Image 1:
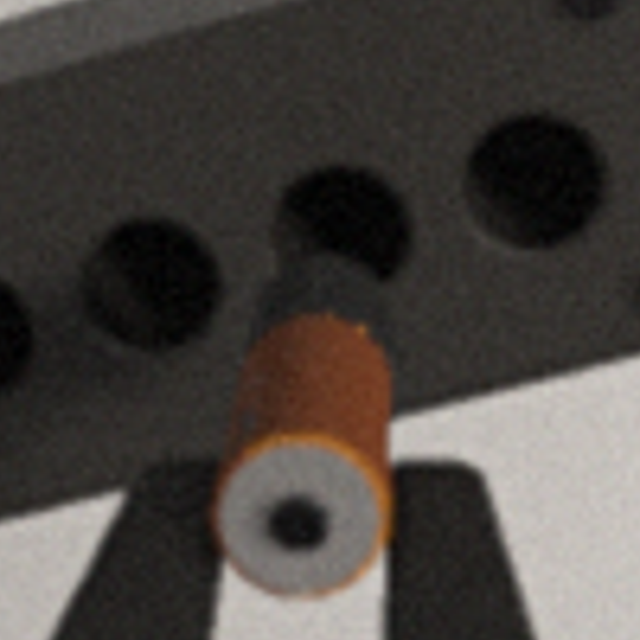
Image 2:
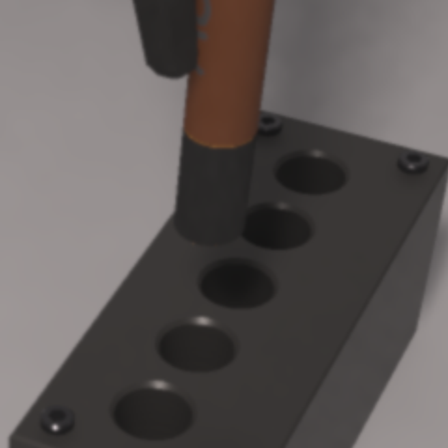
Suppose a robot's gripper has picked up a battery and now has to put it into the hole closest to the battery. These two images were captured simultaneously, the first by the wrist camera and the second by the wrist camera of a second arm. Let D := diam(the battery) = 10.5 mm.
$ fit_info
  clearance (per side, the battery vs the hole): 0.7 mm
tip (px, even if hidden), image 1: [324, 319]
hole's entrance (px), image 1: [338, 237]
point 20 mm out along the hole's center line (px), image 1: [326, 308]
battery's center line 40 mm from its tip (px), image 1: [302, 497]
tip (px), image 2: [208, 225]
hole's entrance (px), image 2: [197, 344]
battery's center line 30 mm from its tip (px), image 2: [229, 51]
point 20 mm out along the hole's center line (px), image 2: [206, 242]
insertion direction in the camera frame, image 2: [0.04, 0.68, 0.73]
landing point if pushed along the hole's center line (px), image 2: [197, 344]
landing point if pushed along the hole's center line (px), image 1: [338, 235]
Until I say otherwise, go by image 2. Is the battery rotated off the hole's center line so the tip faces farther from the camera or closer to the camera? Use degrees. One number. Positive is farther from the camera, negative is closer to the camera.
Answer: 2
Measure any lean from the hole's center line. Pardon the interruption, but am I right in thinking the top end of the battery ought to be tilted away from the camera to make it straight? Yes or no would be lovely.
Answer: Yes
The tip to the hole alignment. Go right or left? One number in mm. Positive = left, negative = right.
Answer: 0.1
